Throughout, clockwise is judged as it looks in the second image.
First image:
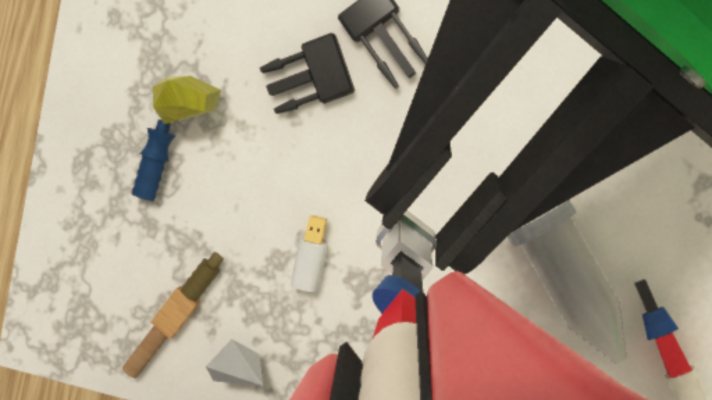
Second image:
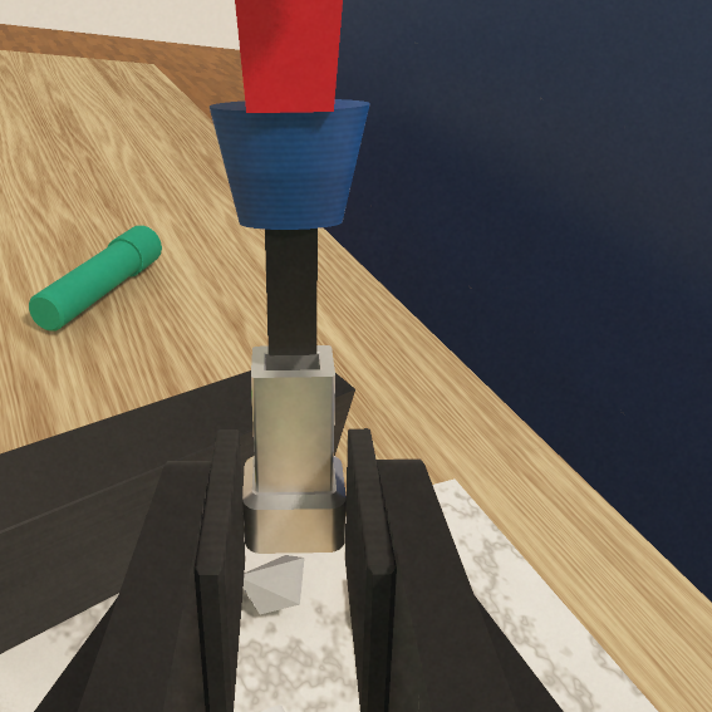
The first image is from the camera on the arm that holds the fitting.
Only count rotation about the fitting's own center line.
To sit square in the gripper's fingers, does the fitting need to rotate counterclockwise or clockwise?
clockwise
